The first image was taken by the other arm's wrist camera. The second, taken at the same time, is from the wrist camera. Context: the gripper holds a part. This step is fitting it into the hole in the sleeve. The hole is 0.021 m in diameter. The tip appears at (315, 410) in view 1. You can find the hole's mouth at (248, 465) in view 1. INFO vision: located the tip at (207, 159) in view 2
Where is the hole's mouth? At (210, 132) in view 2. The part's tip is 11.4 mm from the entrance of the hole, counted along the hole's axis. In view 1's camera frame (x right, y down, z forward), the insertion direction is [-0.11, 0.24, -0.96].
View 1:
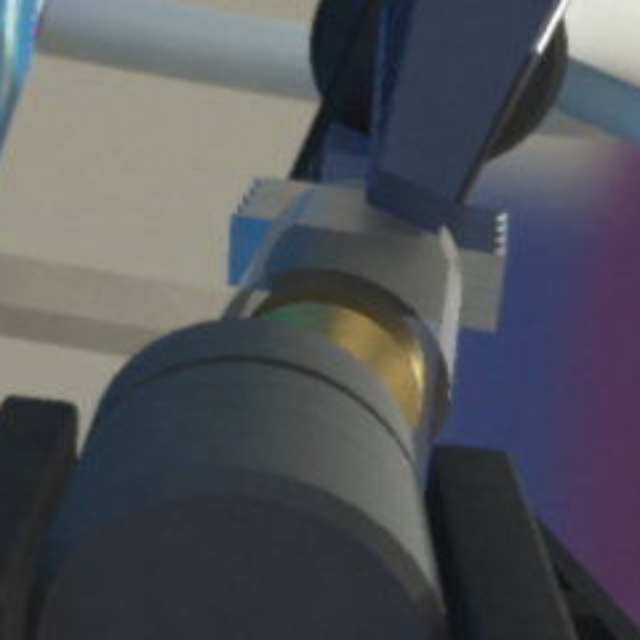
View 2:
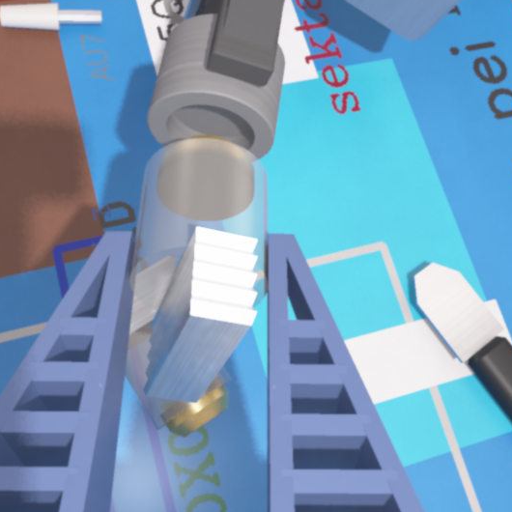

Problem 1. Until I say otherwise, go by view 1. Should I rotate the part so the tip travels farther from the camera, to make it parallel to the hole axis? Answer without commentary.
no
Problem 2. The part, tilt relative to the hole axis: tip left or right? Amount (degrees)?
11° left
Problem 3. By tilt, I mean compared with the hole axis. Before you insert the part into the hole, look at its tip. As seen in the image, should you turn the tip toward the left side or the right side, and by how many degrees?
The right side, 11 degrees
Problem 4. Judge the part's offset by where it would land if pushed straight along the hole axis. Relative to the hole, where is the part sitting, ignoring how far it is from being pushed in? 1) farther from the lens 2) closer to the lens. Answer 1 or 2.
1
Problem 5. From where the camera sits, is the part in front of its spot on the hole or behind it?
behind
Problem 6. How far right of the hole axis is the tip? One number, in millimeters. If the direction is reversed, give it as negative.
6.3
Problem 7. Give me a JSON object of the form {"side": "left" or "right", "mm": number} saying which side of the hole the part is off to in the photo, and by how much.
{"side": "right", "mm": 6.3}
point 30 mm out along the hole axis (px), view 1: (260, 319)
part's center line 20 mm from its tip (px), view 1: (345, 317)
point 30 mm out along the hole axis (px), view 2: (187, 246)
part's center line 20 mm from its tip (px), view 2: (202, 232)
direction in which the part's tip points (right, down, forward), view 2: [0.00, -0.79, 0.62]
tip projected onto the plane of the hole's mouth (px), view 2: (215, 117)
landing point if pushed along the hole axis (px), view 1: (317, 476)
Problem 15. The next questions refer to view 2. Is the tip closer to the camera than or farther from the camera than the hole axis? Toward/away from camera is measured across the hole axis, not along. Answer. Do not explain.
closer
